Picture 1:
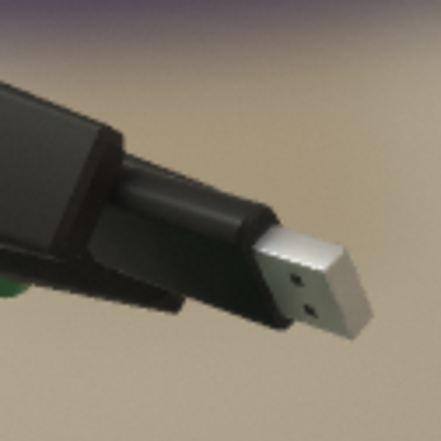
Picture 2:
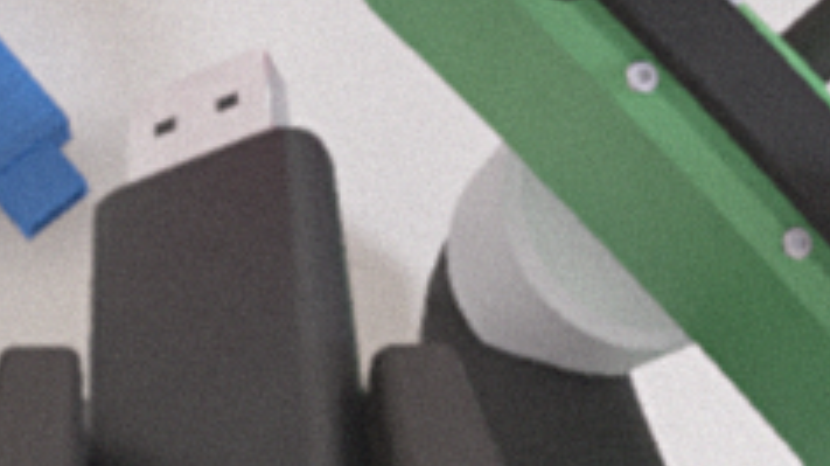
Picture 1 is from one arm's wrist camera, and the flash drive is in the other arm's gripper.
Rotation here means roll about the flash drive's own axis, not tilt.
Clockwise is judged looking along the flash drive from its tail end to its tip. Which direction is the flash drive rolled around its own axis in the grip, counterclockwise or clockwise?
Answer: counterclockwise
